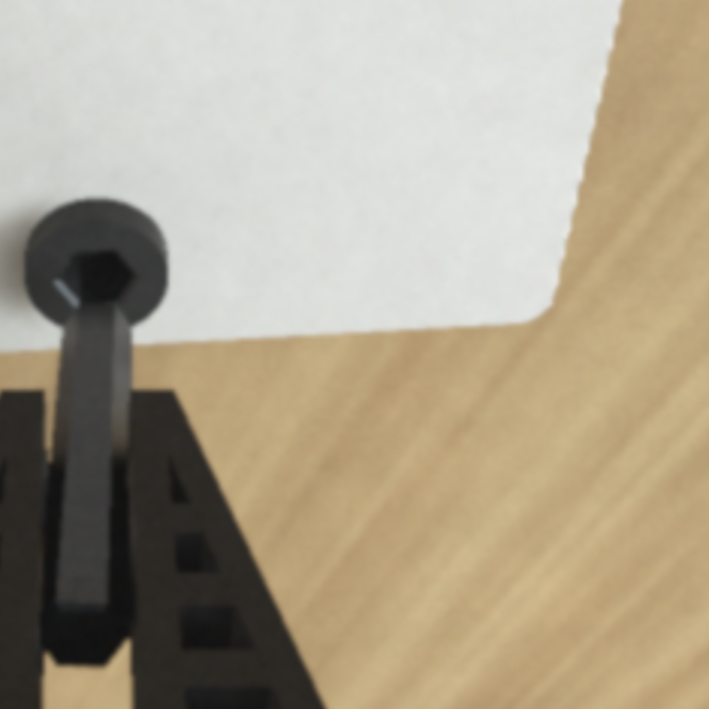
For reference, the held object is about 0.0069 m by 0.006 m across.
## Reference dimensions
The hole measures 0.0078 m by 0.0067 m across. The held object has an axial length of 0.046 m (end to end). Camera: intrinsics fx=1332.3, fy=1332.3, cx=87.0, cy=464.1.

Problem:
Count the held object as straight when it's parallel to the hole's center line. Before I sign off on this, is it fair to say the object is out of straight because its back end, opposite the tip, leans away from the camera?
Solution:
No
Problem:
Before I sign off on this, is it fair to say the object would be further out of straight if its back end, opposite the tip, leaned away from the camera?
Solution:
No
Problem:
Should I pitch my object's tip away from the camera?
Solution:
No.
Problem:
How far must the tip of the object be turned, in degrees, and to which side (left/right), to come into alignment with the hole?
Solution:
1.6 degrees, left
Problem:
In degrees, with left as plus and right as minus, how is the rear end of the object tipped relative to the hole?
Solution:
+1.6°
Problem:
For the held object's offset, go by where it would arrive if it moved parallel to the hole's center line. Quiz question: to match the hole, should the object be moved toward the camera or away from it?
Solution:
Away from it
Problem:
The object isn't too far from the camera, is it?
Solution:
No, it isn't.
